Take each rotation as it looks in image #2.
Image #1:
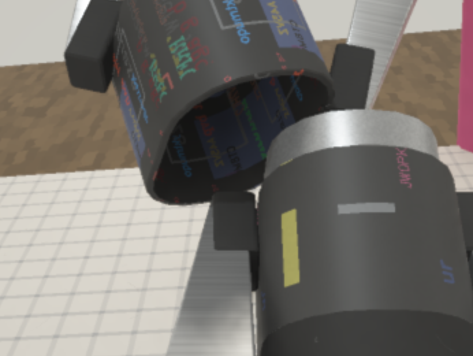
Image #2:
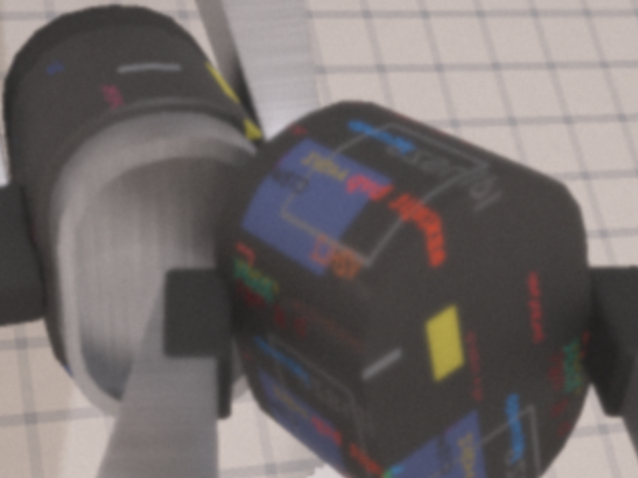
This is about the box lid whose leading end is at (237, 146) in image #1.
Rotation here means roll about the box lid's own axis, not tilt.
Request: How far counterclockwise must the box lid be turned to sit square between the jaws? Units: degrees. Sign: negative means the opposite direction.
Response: -16

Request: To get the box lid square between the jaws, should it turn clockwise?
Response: yes
